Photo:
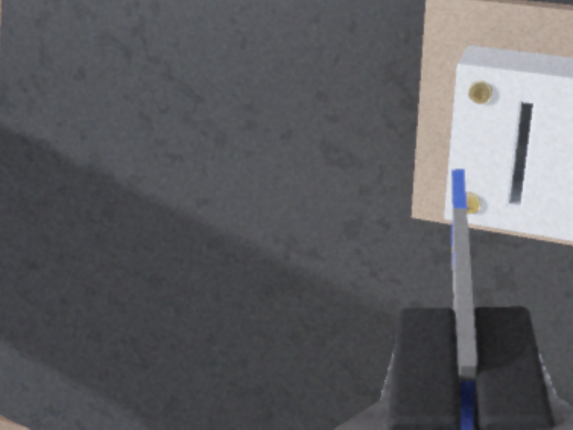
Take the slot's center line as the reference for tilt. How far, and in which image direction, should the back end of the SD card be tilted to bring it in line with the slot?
15° to the left
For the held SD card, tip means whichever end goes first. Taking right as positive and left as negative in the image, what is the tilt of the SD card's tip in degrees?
-15°
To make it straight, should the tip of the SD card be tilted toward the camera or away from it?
The tip should be tilted 19° away from the camera.
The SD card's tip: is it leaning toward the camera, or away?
toward
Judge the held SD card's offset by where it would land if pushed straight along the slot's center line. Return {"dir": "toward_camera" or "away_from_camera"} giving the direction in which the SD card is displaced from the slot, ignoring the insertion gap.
{"dir": "toward_camera"}
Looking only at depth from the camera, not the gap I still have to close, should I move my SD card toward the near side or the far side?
Toward the far side.
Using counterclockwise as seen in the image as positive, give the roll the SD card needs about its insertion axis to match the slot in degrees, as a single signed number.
-3
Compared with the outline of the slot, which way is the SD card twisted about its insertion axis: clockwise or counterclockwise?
It's twisted counterclockwise.
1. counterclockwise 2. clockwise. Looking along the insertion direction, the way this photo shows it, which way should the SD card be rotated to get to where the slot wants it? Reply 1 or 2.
2
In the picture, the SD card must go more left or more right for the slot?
More right
